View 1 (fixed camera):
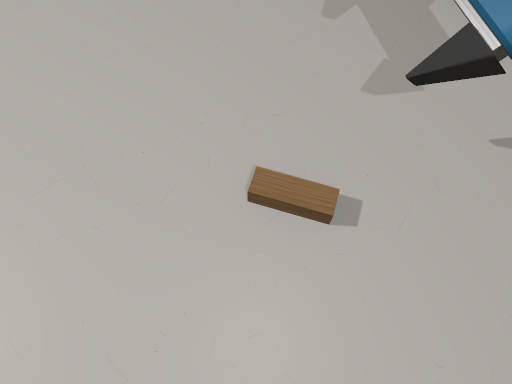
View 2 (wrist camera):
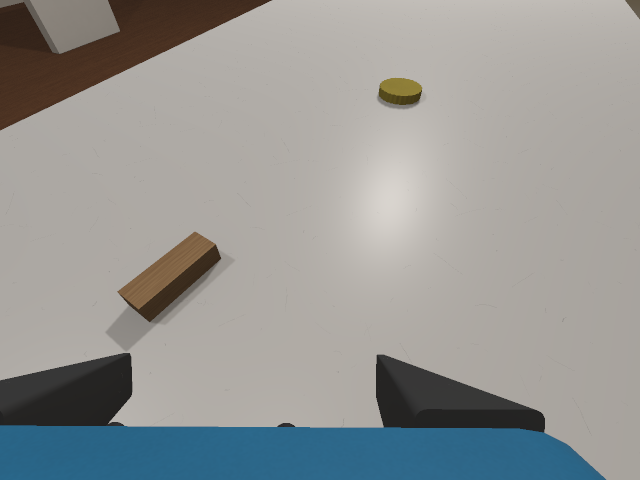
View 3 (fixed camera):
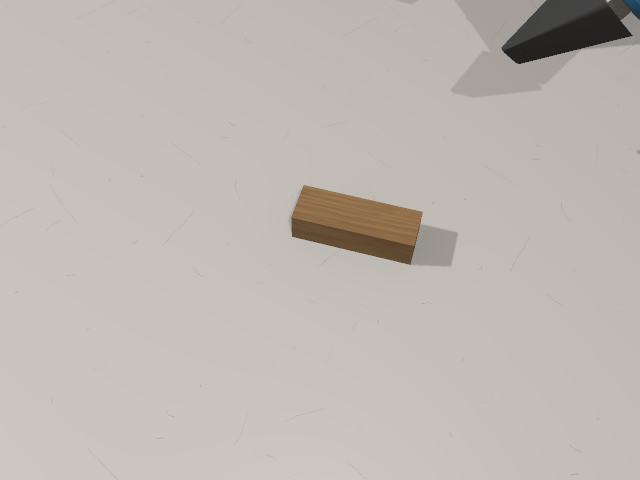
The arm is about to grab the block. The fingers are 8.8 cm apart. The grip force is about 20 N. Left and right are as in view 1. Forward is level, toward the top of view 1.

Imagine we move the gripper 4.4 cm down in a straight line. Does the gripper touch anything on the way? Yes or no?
No
